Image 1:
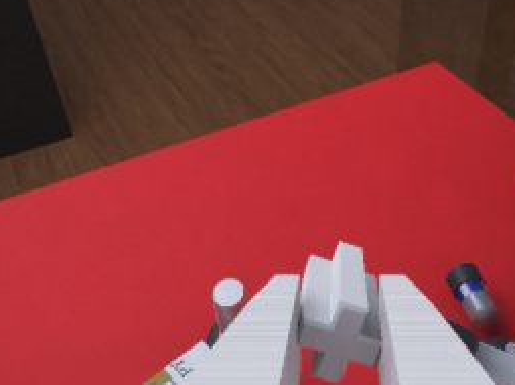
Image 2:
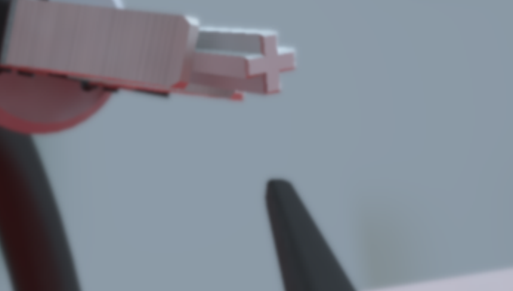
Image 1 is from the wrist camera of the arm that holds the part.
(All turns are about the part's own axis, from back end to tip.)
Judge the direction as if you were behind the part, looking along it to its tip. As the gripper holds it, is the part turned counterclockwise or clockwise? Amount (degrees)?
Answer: 19° clockwise
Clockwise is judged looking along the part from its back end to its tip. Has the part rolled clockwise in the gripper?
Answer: Yes
